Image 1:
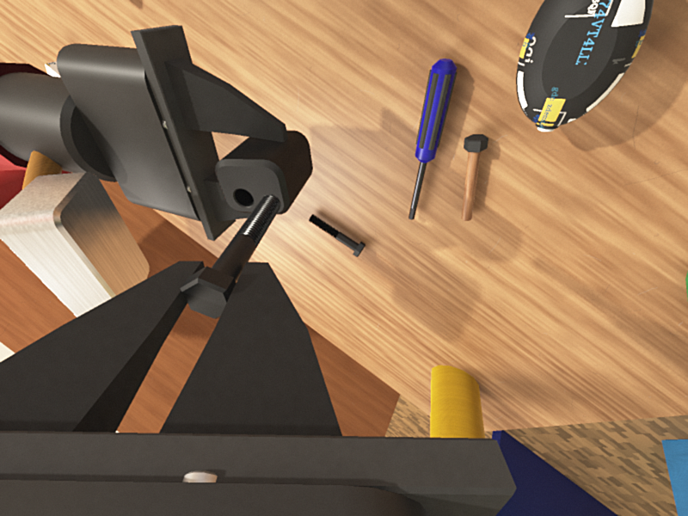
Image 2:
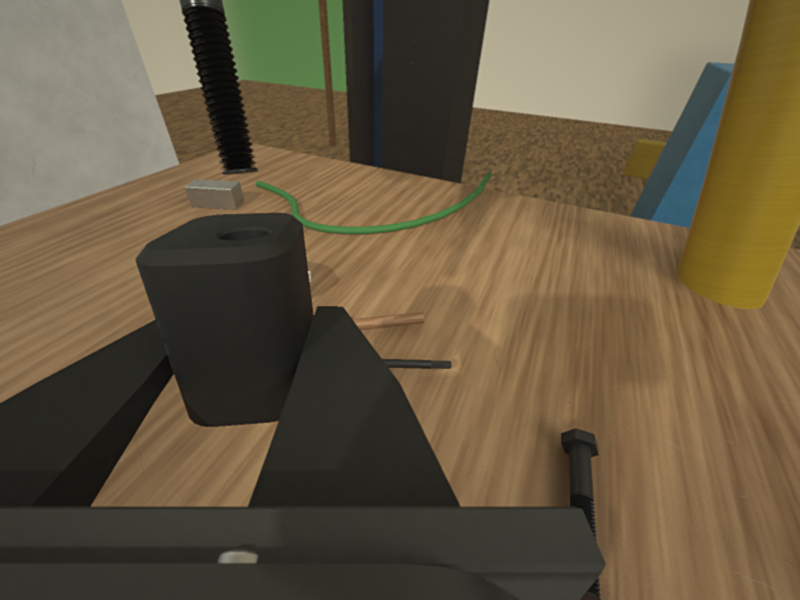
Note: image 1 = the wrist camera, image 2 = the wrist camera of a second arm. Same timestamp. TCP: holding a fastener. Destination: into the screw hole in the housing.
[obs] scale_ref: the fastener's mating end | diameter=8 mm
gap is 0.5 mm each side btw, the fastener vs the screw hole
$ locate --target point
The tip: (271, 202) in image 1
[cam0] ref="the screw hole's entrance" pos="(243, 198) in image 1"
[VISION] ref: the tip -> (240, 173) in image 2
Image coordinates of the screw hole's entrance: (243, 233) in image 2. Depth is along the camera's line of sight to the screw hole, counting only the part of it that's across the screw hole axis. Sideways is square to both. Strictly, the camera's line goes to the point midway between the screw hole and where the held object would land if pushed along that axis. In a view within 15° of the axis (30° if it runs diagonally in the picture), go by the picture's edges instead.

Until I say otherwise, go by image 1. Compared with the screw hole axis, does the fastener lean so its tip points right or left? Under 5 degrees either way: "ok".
ok
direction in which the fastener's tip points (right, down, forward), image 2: [0.10, 0.94, 0.32]

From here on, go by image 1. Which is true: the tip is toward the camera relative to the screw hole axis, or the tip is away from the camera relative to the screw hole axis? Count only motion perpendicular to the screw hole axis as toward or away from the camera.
toward

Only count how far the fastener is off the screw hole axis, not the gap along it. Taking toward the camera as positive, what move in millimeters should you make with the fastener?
-16.1 mm
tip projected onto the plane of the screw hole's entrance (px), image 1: (279, 191)
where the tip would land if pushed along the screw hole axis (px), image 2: (248, 213)

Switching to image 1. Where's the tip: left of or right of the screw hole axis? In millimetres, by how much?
right, 9.7 mm

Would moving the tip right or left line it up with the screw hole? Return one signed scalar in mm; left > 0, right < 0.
+9.7
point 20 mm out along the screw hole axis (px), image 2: (220, 113)
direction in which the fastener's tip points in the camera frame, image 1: [0.13, -0.59, 0.80]
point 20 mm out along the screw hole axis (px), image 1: (220, 224)
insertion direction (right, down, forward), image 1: [0.24, -0.65, 0.72]

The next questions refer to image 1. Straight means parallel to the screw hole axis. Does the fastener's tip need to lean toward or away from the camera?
It needs to lean toward the camera.

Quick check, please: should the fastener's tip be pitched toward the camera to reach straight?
Yes
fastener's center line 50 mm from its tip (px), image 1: (215, 287)
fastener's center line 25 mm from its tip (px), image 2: (210, 41)

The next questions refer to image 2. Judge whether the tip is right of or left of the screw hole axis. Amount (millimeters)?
right, 1.5 mm

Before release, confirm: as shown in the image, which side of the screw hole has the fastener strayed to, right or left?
Right
